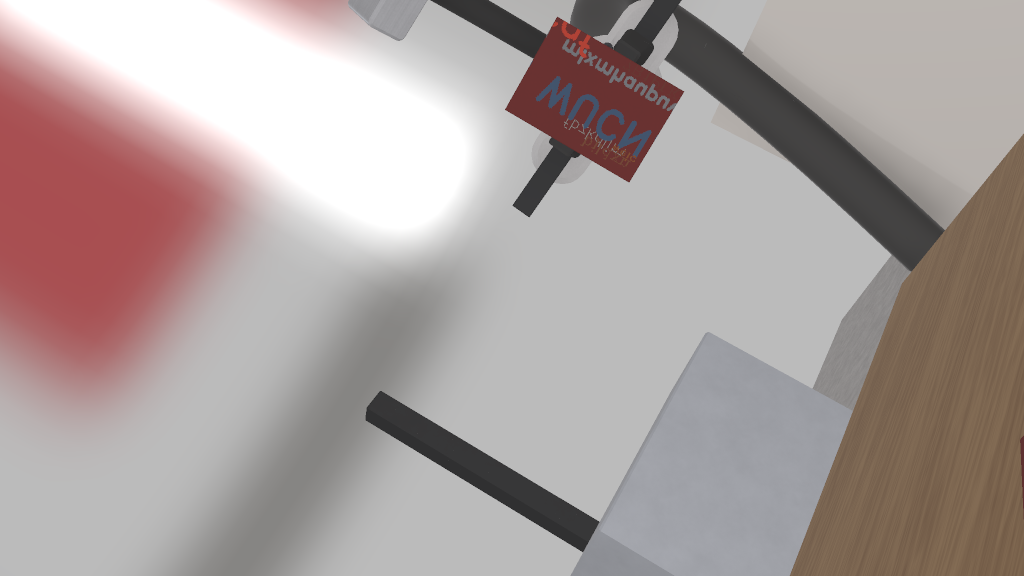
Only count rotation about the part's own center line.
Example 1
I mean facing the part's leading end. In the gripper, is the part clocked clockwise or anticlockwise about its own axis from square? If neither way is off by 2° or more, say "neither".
anticlockwise
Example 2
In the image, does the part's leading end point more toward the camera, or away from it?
toward
